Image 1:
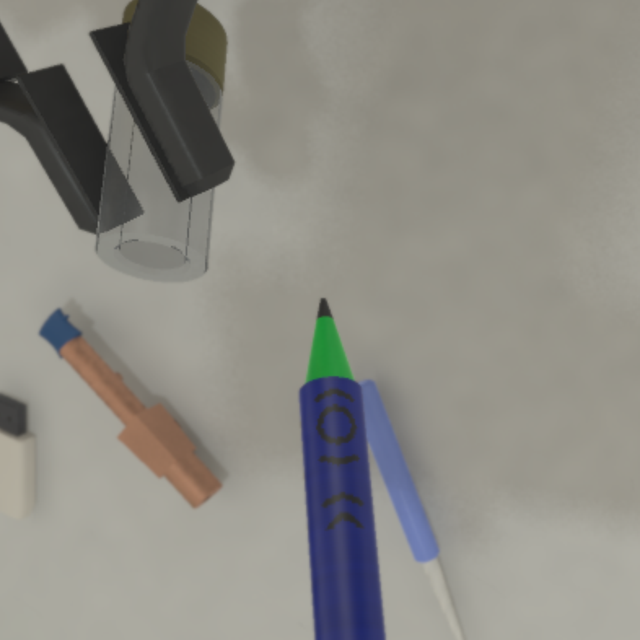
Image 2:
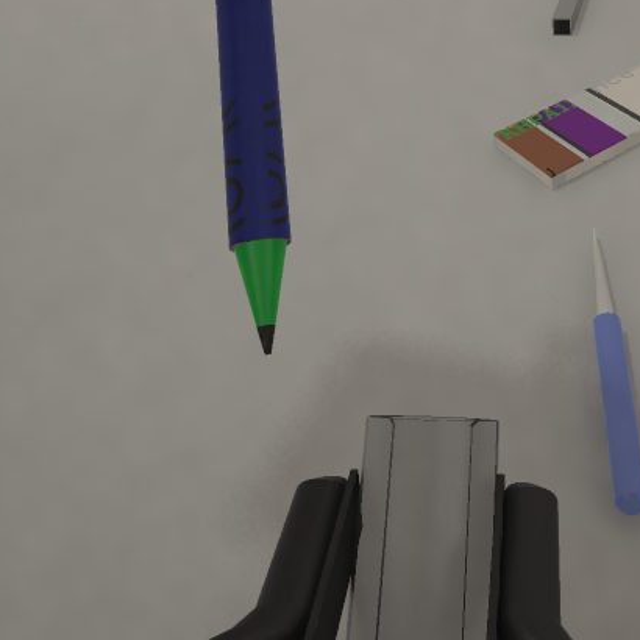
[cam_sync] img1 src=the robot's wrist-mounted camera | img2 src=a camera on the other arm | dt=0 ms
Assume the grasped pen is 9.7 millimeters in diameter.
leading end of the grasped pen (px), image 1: (323, 299)
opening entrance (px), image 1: (152, 259)
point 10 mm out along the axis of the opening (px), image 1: (146, 314)
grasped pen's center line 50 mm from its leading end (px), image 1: (347, 603)
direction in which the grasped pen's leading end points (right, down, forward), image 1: [-0.13, -0.92, 0.37]
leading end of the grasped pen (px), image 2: (268, 354)
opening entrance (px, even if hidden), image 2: (433, 418)
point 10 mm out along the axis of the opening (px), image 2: (438, 340)
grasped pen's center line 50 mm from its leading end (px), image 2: (247, 58)
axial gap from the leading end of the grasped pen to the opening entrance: 9 mm
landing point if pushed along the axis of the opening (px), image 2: (259, 415)
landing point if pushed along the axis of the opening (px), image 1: (326, 249)

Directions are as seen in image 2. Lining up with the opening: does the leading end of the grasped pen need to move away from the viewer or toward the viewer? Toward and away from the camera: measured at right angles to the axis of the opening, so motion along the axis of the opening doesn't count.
toward

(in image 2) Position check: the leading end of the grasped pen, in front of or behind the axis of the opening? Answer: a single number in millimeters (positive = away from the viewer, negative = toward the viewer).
18

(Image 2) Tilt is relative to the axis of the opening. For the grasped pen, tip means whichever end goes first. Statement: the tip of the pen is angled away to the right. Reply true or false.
true

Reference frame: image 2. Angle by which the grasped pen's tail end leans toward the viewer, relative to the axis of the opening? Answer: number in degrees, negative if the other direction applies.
1

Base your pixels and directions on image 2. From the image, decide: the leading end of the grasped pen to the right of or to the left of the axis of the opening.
left

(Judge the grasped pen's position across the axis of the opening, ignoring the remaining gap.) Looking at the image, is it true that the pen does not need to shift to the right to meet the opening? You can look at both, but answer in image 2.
No
